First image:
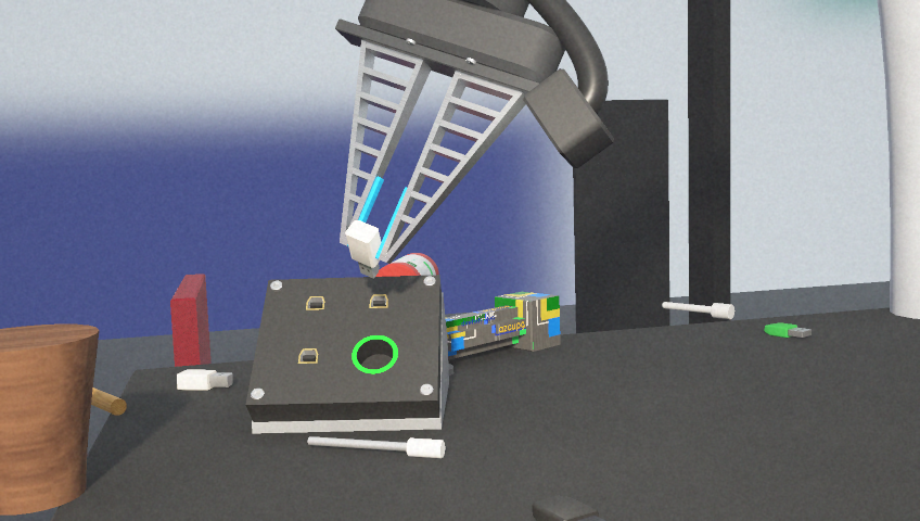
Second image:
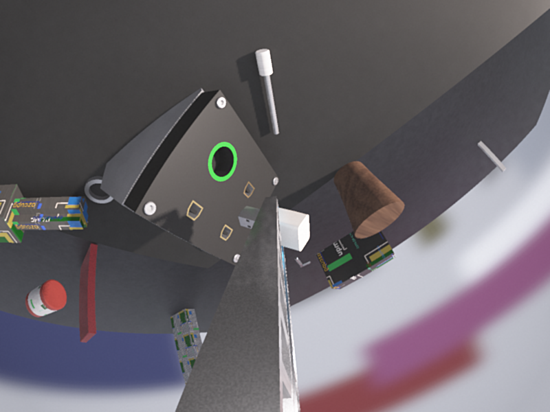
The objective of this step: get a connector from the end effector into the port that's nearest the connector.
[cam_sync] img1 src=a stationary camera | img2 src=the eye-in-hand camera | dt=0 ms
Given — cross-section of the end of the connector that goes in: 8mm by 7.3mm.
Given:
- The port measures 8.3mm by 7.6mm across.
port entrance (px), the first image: [378, 301]
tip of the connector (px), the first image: [371, 270]
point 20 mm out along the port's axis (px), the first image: [374, 278]
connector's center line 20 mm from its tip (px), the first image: [365, 246]
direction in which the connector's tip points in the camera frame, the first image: [0.06, 0.60, 0.79]
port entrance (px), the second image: [194, 211]
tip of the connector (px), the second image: [243, 216]
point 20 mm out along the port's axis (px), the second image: [217, 220]
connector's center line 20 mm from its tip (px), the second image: [279, 226]
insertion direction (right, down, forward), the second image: [-0.83, -0.24, 0.50]
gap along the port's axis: 33.9 mm
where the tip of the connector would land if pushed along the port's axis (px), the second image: [199, 200]
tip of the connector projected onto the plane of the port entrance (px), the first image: [378, 311]
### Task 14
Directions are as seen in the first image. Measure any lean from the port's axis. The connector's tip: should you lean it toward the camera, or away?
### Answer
toward
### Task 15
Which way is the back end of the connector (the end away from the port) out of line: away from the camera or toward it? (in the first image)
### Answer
Toward it
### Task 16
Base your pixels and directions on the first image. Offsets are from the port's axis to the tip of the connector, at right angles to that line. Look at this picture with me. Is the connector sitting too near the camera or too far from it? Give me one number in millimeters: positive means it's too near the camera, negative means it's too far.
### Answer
+6.7 mm
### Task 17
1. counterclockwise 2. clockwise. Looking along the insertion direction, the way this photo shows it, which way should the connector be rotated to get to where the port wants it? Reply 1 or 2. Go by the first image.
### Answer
1
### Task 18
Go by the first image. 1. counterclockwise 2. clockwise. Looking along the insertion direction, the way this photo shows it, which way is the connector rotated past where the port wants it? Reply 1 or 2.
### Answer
2
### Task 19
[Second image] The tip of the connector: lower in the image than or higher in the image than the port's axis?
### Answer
higher
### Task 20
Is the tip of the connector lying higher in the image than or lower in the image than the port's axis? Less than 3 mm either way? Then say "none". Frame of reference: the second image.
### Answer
higher
